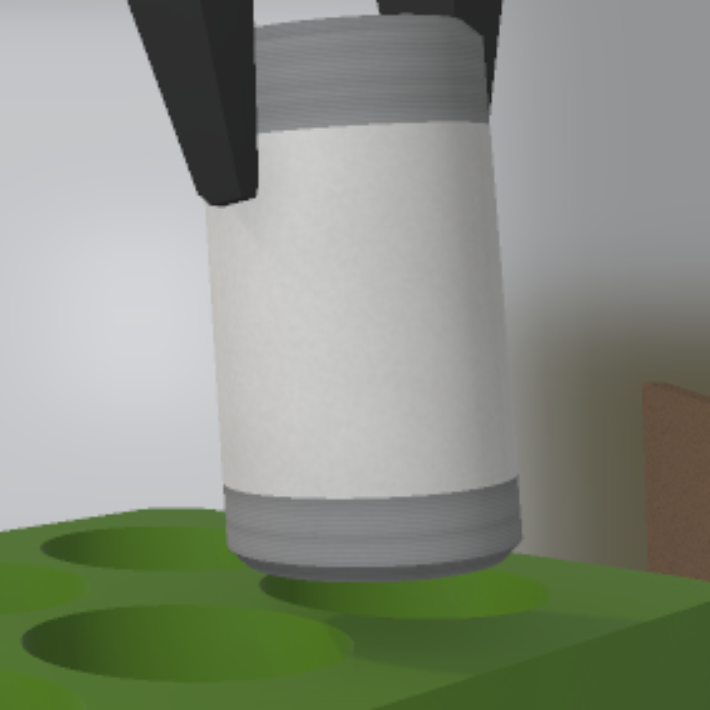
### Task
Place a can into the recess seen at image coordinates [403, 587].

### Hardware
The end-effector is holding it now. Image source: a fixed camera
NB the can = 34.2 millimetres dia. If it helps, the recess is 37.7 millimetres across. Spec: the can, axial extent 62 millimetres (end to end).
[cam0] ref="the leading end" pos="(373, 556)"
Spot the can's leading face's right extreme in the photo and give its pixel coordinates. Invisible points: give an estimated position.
(505, 554)
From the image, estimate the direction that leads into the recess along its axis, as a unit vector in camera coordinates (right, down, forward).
[0.01, 1.00, -0.09]
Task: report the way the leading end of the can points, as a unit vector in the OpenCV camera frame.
[0.06, 0.99, -0.09]
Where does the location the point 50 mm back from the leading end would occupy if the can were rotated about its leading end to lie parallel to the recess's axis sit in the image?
(364, 132)
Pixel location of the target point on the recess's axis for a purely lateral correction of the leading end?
(401, 524)
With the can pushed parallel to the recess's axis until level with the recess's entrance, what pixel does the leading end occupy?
(375, 627)
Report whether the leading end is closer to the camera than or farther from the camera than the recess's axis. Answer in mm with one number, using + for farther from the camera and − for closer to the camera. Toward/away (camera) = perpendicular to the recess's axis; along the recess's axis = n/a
-24
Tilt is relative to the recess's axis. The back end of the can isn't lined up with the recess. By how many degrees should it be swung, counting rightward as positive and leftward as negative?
+3°
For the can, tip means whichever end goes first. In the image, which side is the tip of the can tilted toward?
Right
